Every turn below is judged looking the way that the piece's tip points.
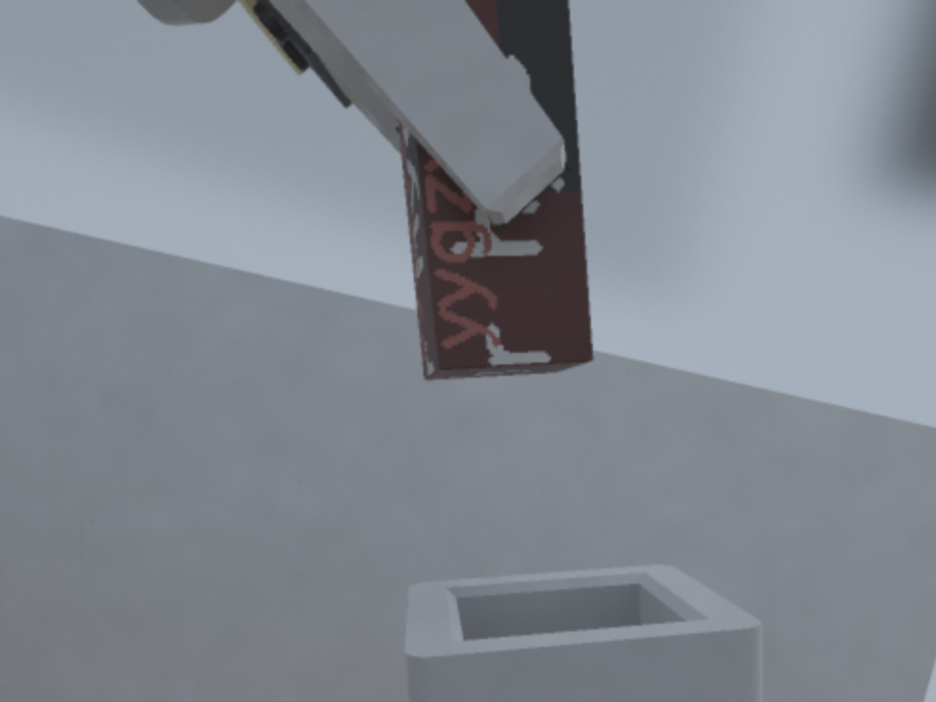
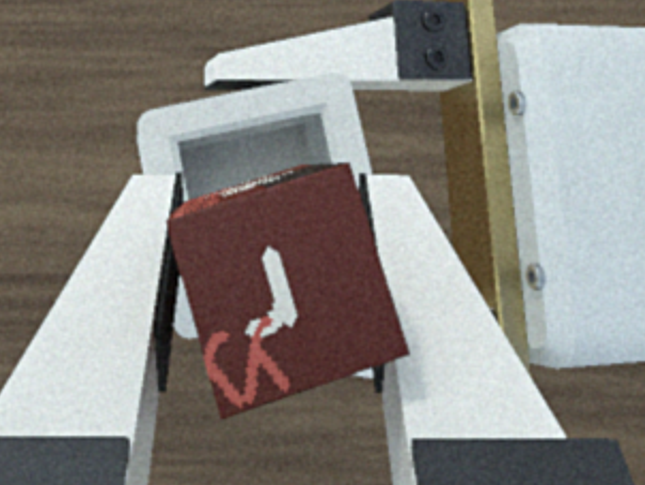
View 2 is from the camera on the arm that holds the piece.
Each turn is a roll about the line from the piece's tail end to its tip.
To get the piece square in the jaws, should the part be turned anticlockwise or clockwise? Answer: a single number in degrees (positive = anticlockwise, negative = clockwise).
-17.2
